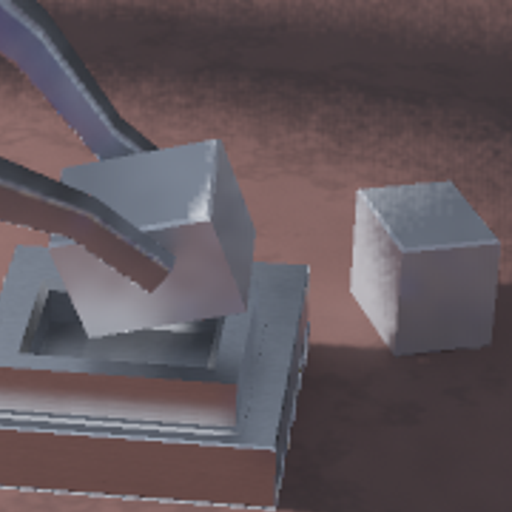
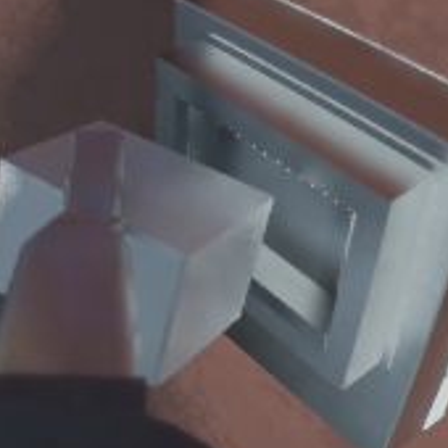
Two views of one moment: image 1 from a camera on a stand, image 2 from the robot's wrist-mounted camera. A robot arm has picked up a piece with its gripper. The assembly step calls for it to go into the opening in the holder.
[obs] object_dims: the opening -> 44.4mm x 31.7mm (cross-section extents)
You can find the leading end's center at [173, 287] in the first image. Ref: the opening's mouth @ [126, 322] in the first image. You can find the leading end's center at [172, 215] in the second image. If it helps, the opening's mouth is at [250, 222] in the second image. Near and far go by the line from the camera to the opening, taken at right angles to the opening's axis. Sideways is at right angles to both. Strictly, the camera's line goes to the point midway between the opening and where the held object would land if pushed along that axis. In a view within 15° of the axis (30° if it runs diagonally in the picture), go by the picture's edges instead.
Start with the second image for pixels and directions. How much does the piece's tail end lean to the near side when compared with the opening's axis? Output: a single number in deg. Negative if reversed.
+21
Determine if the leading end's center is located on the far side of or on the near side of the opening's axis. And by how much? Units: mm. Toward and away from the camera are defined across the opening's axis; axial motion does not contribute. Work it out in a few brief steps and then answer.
The second image: leading end at [172, 215], opening at [250, 222]
The first image: leading end at [173, 287], opening at [126, 322]
Let g be the gap along the axis, d the offset away from the second image's camera, and s the offset downward in the second image
s ≈ -8.4 mm
In the second image it looks 13.1 mm out along the axis: 0.82 g + 0.57 d + 0.02 s = 13.1
In the first image it looks 11.8 mm across the axis (right is positive): 0.76 d - 0.65 s = 11.8
Solving: g = 10.4 mm, d = 8.3 mm
Answer: Far side, 8.3 mm
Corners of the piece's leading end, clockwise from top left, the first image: [105, 263], [253, 237], [244, 312], [94, 337]
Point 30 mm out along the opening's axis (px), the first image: [125, 213]
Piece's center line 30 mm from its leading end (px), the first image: [135, 196]
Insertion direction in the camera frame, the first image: [0.01, 0.73, 0.68]
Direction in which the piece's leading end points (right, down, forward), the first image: [0.32, 0.55, 0.77]
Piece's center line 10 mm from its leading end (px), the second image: [144, 232]
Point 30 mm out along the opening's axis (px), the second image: [129, 287]
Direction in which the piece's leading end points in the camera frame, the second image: [0.63, -0.24, 0.74]
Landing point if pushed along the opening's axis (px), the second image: [211, 196]
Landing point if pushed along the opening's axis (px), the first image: [173, 324]
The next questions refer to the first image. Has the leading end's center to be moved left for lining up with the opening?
Yes
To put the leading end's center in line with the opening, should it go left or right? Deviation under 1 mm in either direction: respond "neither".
Left
